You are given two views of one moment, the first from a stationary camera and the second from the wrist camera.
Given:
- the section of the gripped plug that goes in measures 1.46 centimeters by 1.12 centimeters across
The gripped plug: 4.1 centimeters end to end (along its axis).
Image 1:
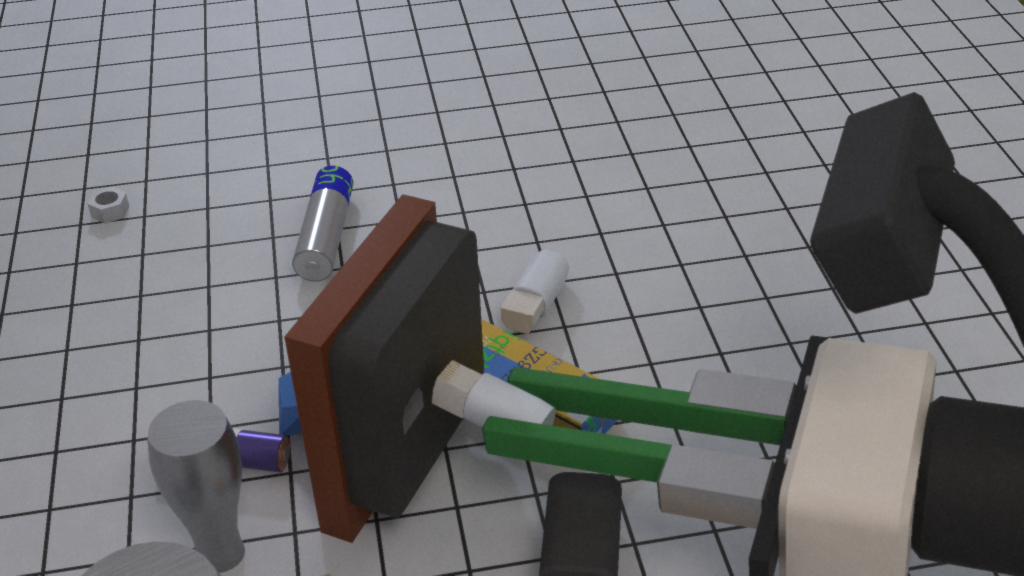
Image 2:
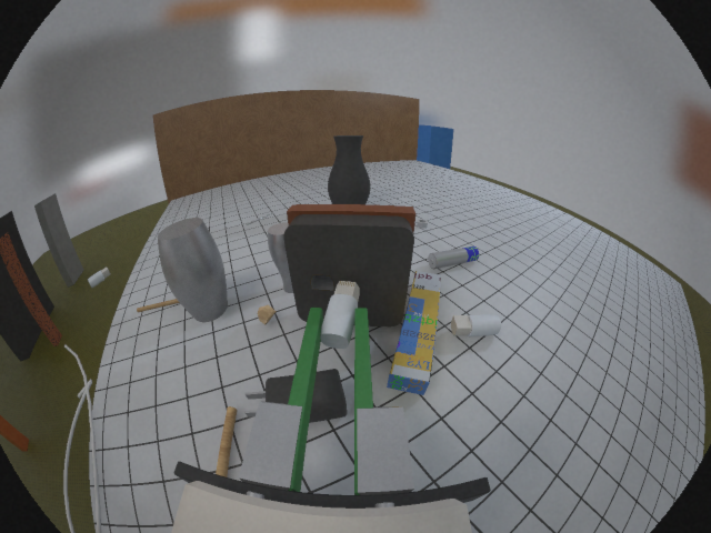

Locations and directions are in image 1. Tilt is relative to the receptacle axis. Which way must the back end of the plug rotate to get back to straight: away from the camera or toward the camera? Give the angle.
Toward the camera, 3°
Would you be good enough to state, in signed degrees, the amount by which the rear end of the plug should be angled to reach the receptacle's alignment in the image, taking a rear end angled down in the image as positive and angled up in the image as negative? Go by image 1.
-10°
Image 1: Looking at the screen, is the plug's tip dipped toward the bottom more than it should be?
No
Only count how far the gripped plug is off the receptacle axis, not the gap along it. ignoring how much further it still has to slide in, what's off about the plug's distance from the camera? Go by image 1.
it's too far
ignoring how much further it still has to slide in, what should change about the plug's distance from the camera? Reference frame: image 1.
make it closer
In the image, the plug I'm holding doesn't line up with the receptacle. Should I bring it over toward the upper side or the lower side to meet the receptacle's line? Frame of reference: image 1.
lower
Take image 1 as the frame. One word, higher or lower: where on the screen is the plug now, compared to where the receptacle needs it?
higher
